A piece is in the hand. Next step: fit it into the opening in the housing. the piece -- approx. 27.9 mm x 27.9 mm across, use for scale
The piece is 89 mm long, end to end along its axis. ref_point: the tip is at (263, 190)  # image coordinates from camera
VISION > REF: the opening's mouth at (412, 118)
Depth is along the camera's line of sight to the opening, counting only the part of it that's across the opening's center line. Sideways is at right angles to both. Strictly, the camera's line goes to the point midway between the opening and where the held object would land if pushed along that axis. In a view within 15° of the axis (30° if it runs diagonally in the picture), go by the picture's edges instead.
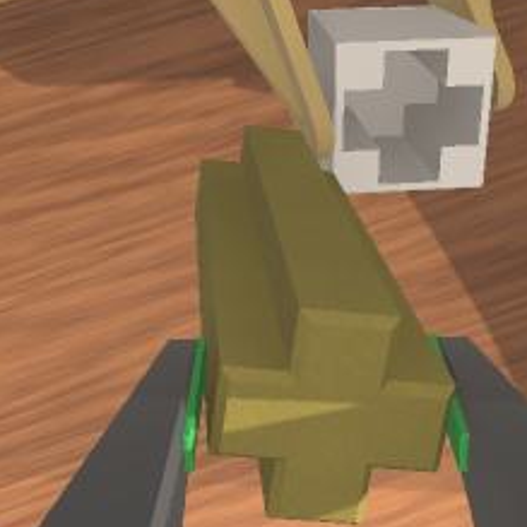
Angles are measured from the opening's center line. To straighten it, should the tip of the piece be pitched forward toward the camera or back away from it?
The tip should be pitched forward toward the camera.
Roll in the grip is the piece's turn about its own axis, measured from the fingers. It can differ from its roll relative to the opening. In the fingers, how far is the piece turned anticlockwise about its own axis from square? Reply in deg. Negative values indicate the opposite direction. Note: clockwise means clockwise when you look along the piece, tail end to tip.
-10
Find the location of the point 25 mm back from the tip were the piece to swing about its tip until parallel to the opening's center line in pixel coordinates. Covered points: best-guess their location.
(280, 243)
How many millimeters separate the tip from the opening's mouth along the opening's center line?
1.5 mm
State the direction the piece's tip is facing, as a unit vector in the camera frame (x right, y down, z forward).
[-0.05, -0.27, 0.96]
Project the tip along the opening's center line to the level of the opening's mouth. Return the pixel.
(262, 187)
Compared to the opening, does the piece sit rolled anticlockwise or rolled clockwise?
clockwise
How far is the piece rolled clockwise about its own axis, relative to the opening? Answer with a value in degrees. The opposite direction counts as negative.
+8
